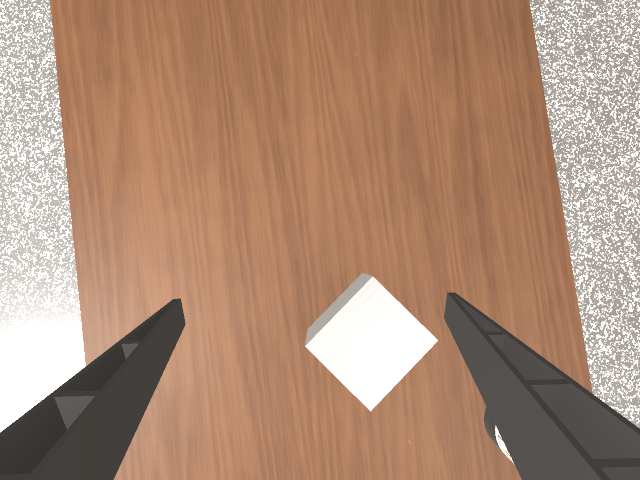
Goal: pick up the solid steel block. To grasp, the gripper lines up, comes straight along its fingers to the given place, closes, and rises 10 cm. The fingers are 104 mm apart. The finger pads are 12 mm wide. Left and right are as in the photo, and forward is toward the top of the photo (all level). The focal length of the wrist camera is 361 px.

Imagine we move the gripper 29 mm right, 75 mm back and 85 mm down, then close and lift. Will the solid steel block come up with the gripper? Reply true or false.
false
